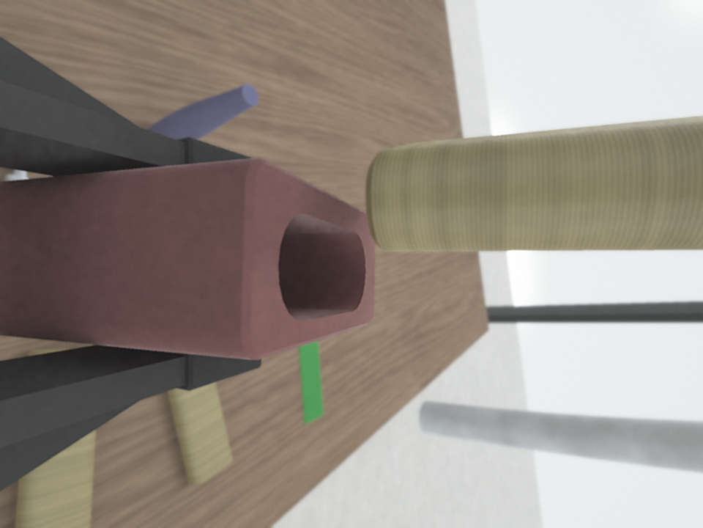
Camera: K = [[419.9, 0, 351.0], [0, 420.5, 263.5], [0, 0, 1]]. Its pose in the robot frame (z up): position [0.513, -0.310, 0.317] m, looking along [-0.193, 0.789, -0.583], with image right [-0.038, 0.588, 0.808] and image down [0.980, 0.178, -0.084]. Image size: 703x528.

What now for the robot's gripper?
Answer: Twist the held object 20° clockwise, as seen from its rear end. Move the held object 14 mm down in the image and 7 mm closer to the camera. Then guide it straight in.
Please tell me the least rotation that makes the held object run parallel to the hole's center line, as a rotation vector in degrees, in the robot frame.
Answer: [0, 0, 0]
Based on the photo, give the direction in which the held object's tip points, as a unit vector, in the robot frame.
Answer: [-0.03, -0.29, -0.96]
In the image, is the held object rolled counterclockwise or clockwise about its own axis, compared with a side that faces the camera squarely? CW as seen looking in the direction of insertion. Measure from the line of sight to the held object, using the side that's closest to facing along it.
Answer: Counterclockwise
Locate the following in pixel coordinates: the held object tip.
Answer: (394, 191)
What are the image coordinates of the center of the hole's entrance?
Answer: (332, 269)
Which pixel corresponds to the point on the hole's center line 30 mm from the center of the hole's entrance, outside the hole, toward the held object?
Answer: (513, 271)
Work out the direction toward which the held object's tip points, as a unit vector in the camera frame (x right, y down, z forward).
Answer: [-0.94, 0.00, 0.34]
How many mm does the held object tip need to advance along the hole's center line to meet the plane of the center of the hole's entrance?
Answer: 10 mm
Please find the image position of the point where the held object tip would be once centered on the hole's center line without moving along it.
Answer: (386, 270)
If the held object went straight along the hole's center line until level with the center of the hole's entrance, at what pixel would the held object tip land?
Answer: (344, 193)
